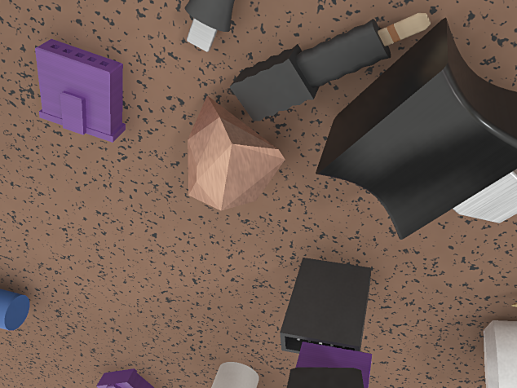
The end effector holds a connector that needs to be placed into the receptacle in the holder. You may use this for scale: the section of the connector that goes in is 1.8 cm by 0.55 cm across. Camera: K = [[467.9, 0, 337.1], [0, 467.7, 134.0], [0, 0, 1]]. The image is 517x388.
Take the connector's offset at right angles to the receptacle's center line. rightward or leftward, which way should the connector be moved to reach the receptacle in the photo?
leftward

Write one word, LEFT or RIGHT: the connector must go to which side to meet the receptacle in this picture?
LEFT

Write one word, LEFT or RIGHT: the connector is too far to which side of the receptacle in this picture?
RIGHT

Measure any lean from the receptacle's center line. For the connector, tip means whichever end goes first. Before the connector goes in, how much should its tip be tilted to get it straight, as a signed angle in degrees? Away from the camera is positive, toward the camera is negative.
-4°

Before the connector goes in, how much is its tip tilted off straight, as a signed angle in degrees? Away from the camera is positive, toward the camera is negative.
+4°

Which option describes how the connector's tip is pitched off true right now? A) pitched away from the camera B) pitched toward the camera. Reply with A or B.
A
